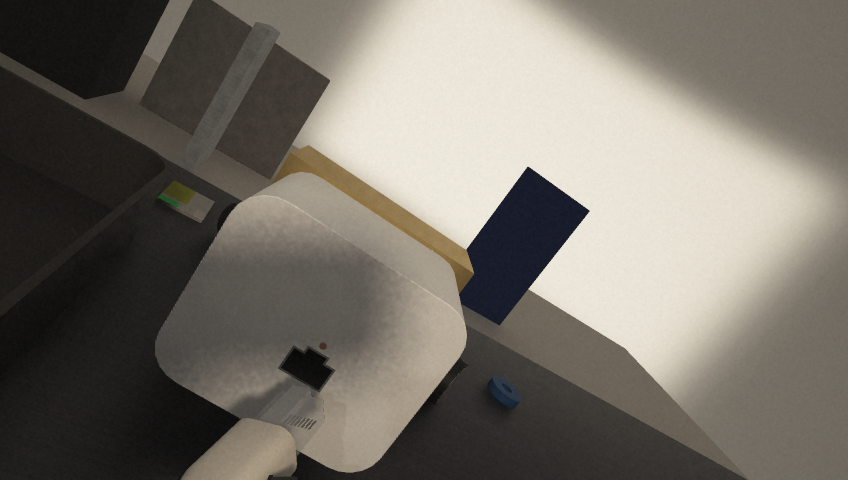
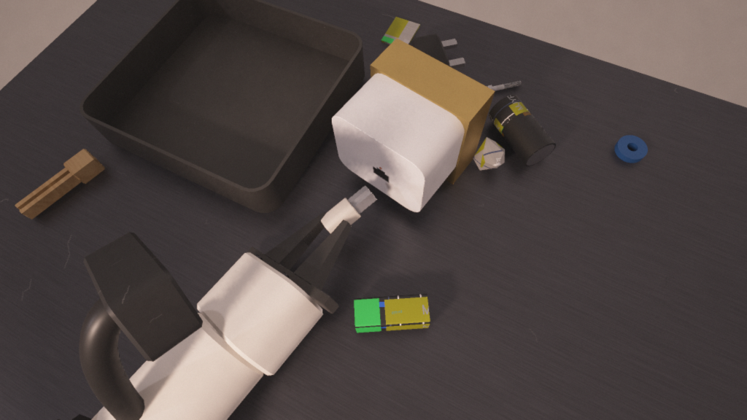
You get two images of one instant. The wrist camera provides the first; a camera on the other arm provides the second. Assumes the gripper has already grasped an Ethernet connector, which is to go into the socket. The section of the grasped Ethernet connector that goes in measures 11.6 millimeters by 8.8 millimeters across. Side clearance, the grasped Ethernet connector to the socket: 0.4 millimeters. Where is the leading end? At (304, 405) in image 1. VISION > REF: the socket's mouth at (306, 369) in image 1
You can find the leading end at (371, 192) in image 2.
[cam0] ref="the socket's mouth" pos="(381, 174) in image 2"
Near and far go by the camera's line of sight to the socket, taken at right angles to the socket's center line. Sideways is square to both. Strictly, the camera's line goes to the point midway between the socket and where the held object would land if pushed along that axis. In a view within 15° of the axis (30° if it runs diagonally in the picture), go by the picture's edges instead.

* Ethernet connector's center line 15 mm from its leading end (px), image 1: (268, 444)
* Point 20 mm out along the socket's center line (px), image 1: (288, 412)
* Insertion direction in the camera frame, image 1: [0.00, -0.26, 0.96]
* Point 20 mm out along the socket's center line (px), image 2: (362, 195)
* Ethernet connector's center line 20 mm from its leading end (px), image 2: (347, 211)
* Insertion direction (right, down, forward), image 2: [0.62, -0.72, 0.32]
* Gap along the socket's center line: 14.5 mm
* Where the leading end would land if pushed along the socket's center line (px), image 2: (384, 176)
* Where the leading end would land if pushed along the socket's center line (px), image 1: (315, 374)
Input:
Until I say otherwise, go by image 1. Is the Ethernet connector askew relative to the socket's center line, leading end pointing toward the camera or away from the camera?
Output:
Toward
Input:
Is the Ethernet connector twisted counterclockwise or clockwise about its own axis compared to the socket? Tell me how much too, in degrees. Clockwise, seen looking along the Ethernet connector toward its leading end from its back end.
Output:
Counterclockwise, 34°
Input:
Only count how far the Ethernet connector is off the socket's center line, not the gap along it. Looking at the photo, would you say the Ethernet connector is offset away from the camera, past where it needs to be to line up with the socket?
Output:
Yes
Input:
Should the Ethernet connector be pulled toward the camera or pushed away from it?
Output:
pulled
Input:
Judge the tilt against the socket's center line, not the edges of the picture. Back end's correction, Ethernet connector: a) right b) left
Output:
a
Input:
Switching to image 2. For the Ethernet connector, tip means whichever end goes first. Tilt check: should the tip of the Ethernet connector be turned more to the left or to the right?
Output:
left
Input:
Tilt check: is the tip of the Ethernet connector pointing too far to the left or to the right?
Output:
right
